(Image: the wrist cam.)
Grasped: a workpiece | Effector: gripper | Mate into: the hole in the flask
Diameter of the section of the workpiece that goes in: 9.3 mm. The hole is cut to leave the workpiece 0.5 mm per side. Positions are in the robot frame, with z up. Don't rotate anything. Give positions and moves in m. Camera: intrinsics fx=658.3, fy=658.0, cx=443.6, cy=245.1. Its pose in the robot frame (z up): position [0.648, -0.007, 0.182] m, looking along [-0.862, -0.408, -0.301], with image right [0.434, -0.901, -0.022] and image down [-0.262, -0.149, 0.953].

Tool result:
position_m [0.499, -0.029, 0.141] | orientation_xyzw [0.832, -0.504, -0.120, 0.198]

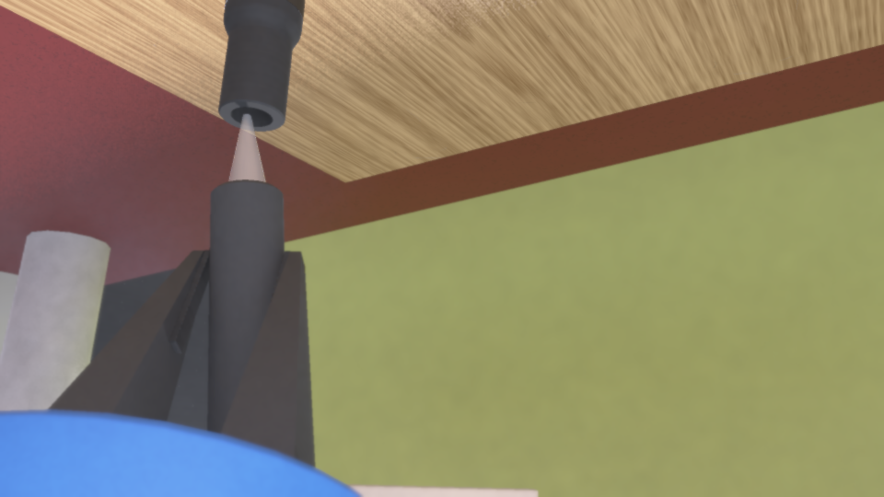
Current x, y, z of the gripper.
[0.499, -0.029, 0.141]
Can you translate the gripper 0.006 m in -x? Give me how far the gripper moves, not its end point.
[-0.006, 0.000, 0.000]
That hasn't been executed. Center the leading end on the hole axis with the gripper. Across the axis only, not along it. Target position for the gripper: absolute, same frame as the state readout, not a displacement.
[0.496, -0.031, 0.141]
